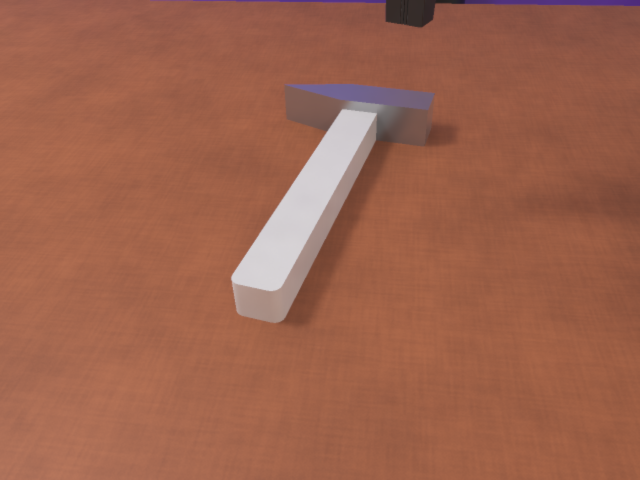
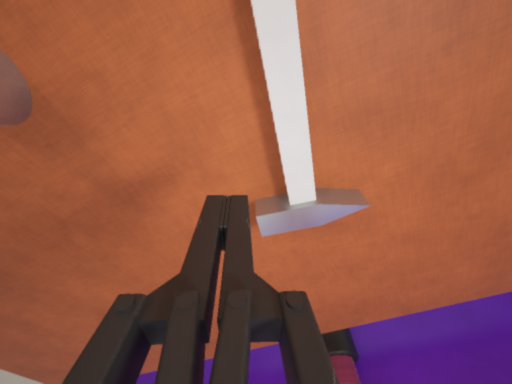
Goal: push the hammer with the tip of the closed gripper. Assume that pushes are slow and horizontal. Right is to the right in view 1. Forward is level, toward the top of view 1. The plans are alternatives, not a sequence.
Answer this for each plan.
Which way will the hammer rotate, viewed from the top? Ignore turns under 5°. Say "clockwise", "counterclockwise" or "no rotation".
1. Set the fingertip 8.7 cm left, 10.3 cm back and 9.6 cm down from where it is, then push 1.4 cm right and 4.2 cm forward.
no rotation
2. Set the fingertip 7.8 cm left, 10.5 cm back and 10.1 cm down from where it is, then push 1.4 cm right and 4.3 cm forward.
no rotation
